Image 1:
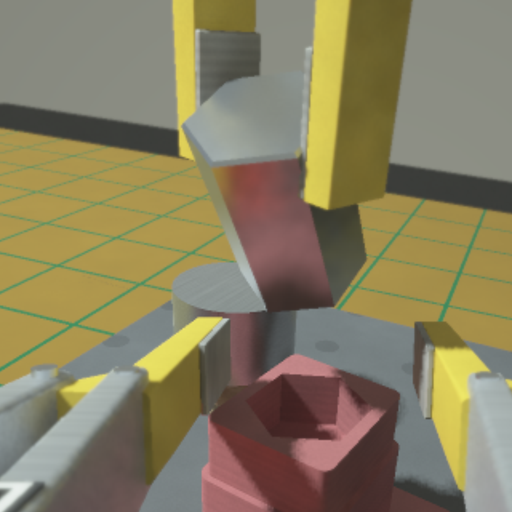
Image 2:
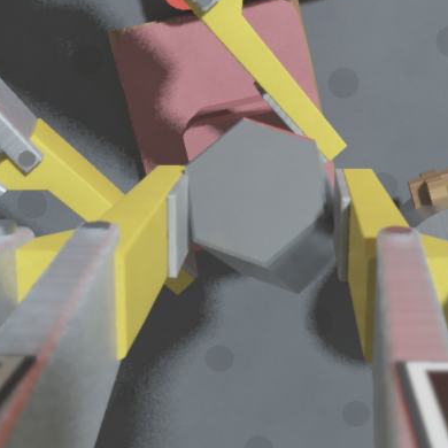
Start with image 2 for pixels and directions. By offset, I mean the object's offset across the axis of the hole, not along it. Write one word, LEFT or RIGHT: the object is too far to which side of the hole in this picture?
RIGHT

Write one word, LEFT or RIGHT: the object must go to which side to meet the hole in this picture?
LEFT

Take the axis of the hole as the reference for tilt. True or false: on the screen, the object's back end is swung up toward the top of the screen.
True

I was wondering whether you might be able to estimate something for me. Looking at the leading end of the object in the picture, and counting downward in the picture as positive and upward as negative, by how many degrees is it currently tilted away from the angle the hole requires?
+28°

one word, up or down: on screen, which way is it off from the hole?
down

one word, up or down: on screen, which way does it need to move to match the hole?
up

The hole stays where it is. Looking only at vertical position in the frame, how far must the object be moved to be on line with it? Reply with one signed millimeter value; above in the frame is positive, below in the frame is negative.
+7.3 mm

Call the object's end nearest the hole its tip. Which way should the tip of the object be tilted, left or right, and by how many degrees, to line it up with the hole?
Left, 8 degrees

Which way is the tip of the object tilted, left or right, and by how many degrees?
Right, 8 degrees

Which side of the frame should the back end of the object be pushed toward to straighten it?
Right
